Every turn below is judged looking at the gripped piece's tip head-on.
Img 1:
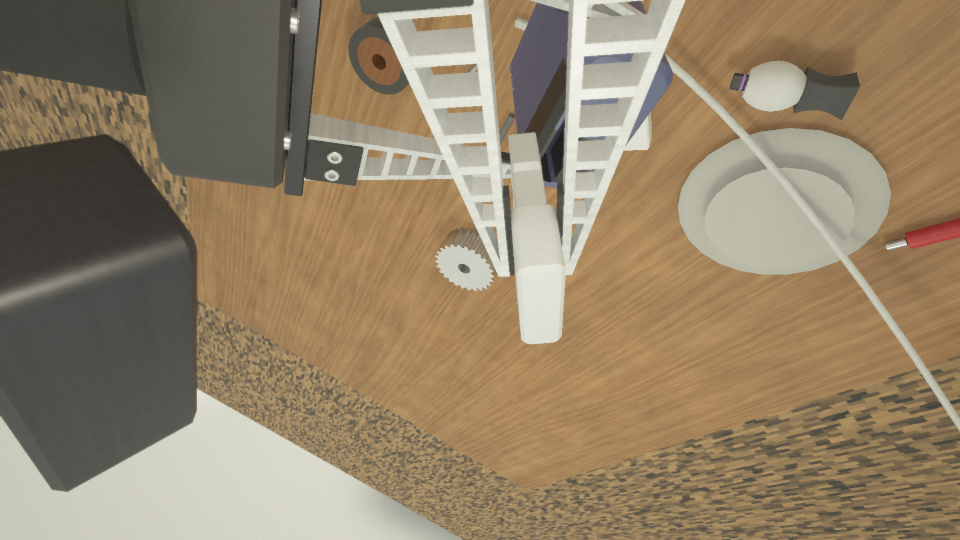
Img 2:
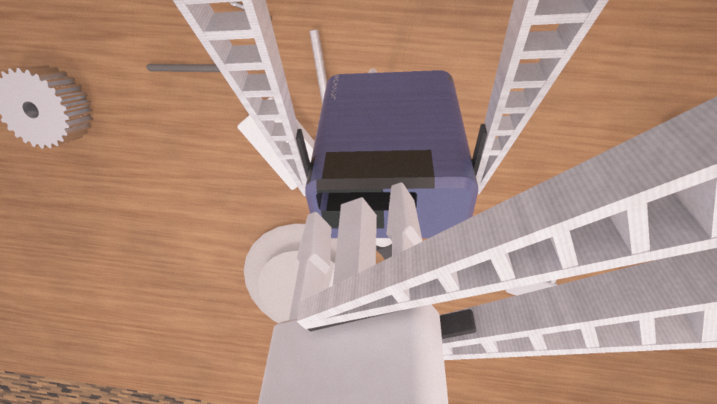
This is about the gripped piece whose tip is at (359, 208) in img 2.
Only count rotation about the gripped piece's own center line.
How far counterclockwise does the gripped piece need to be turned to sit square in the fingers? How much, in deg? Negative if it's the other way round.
0
